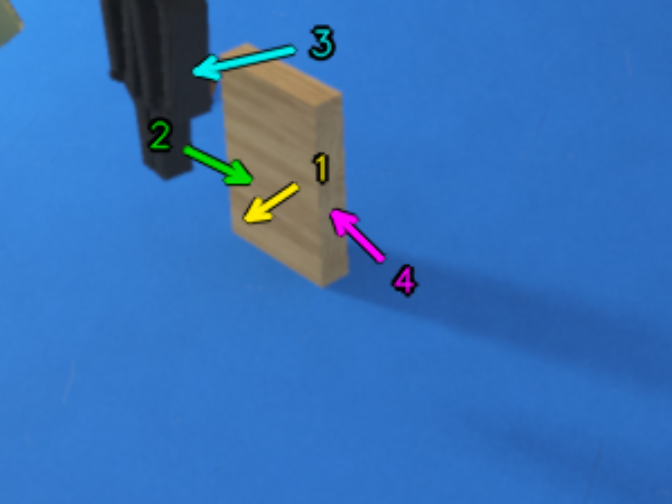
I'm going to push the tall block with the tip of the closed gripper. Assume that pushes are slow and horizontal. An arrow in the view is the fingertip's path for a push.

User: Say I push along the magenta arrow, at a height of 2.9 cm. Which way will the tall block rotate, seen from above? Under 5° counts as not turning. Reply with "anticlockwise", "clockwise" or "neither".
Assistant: anticlockwise
